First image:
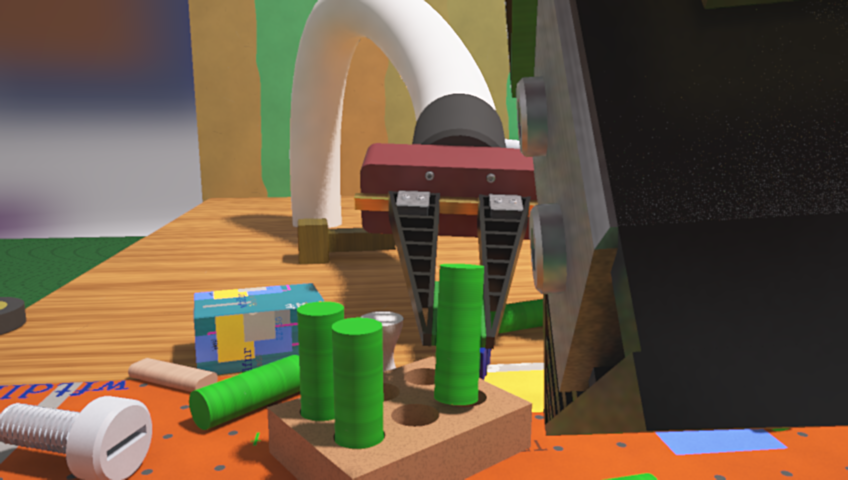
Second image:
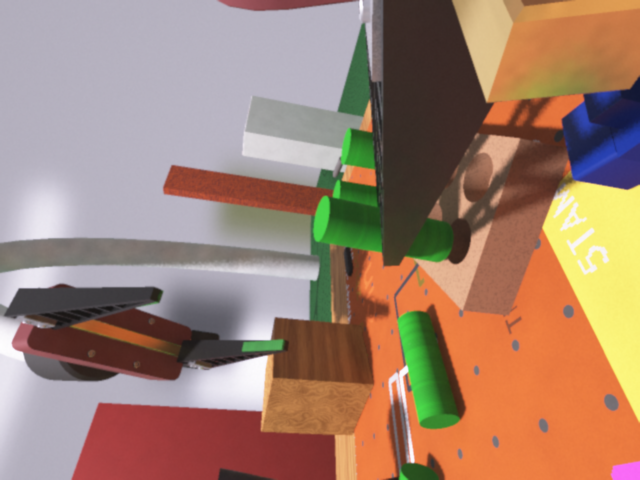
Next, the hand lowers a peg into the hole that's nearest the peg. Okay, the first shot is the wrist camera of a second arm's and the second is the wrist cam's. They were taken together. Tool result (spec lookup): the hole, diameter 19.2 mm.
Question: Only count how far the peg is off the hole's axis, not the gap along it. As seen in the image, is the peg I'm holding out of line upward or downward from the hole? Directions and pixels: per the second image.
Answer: downward
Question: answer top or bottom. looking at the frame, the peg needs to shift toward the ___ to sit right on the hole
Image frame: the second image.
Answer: top
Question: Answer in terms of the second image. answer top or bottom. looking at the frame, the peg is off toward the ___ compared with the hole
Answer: bottom
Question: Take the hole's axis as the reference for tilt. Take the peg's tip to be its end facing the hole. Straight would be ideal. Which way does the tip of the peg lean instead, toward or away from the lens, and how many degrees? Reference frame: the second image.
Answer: Away from the lens, 7.7°
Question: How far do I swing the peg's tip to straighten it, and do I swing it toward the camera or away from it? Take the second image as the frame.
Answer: 7.7°, toward the camera
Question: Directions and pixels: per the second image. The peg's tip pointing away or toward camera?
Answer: away
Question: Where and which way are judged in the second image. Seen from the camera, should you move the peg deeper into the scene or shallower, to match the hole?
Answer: Shallower
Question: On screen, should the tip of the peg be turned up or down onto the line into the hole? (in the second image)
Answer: up
